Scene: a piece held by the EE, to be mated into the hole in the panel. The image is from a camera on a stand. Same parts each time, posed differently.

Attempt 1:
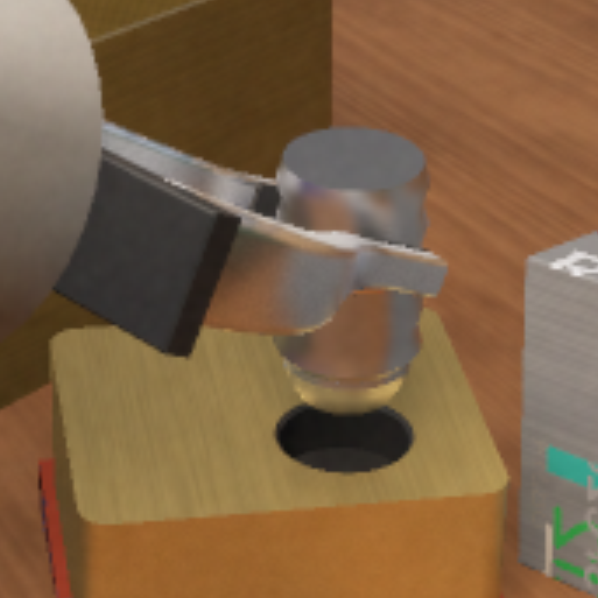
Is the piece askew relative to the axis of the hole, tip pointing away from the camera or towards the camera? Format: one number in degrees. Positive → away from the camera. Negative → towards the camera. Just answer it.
0.0
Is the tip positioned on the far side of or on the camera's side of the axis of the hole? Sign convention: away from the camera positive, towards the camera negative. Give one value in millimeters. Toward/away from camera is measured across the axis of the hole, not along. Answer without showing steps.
0.0
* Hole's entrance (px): (344, 434)
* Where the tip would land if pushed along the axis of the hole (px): (344, 434)
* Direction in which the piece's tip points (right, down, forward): [-0.03, 0.90, 0.43]
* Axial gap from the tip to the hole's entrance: 9.6 mm

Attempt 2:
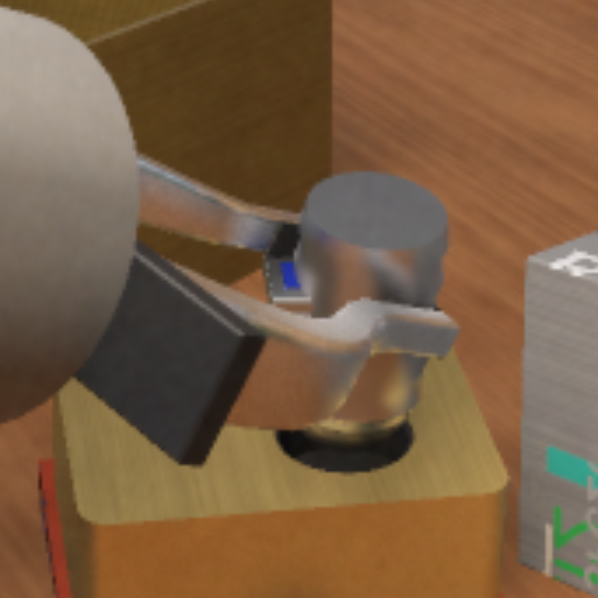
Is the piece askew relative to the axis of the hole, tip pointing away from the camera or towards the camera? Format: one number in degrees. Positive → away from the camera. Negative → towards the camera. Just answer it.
5.3
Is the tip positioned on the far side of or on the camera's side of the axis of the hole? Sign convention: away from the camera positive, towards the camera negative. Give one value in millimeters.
1.9
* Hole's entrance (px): (344, 434)
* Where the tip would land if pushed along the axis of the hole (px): (344, 428)
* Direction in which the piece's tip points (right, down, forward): [-0.12, 0.85, 0.51]
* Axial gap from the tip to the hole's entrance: 1.3 mm

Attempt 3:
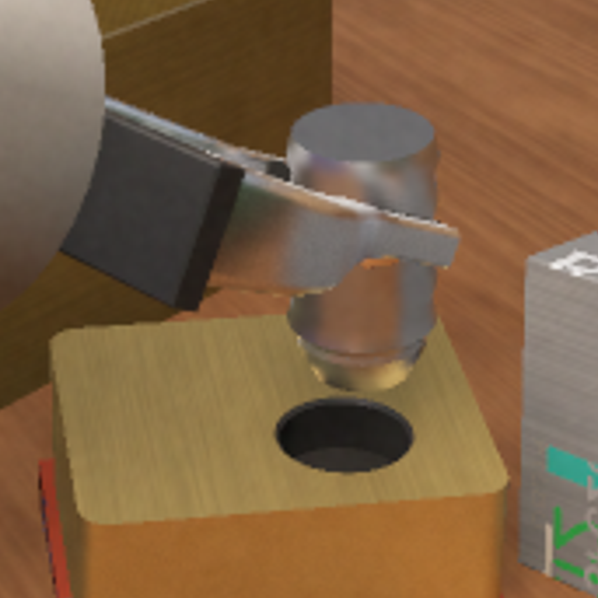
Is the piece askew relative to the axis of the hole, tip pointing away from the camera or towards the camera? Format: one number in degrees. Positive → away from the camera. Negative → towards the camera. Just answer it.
-1.3
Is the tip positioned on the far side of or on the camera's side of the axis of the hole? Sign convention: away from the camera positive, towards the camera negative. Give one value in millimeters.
-0.3
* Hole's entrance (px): (344, 434)
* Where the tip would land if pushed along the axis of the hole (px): (359, 435)
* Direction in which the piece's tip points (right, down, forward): [0.00, 0.91, 0.41]
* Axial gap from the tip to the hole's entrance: 14.5 mm

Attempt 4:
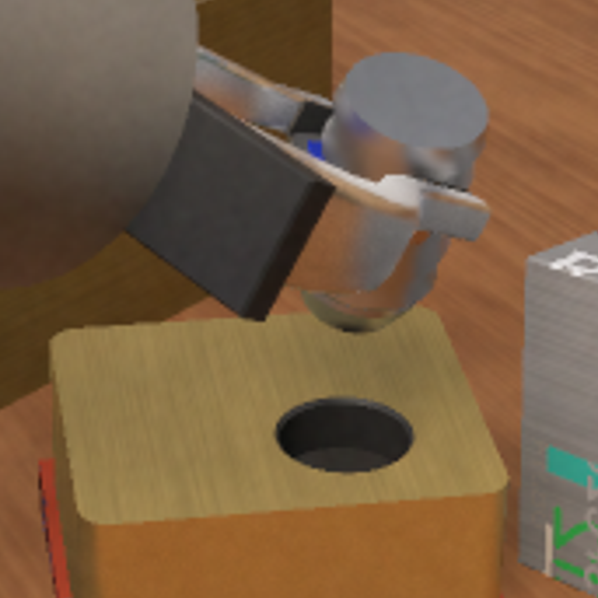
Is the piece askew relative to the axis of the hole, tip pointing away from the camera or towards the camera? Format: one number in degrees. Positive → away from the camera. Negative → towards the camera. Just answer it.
13.1
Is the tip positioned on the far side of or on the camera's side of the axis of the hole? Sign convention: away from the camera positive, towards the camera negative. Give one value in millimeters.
0.0
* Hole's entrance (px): (344, 434)
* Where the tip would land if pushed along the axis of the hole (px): (344, 434)
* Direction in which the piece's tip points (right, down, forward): [-0.24, 0.75, 0.61]
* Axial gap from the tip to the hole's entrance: 28.5 mm

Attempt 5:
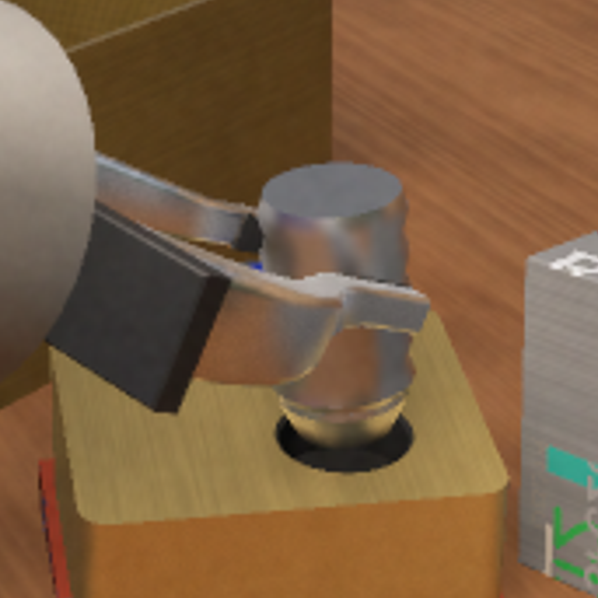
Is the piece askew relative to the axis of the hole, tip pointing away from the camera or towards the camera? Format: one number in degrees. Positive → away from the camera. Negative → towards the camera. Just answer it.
-4.3
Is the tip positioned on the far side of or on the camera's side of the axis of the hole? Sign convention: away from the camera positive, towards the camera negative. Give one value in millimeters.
0.0
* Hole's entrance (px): (344, 434)
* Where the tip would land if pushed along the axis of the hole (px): (344, 433)
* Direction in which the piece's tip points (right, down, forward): [0.05, 0.93, 0.36]
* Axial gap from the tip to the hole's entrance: 1.8 mm

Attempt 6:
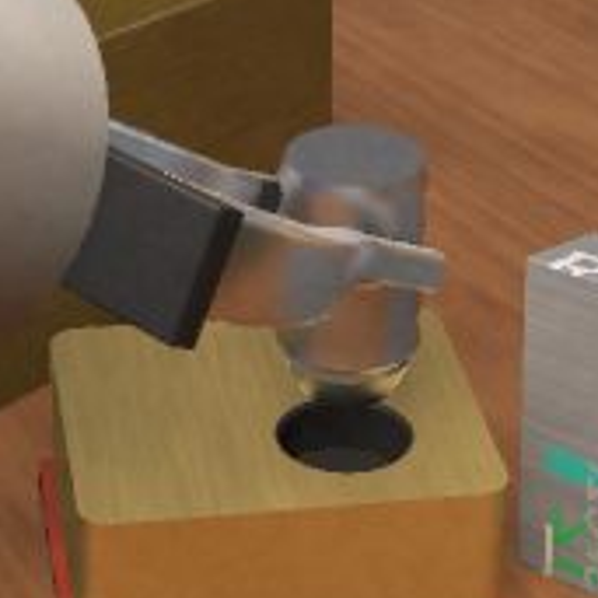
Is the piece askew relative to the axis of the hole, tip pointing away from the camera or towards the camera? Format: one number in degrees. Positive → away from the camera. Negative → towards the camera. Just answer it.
0.0
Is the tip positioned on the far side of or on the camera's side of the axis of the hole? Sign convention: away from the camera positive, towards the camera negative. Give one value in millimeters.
6.7
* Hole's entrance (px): (344, 434)
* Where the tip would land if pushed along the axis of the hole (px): (345, 414)
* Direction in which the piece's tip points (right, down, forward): [-0.03, 0.90, 0.43]
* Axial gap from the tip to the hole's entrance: 6.9 mm
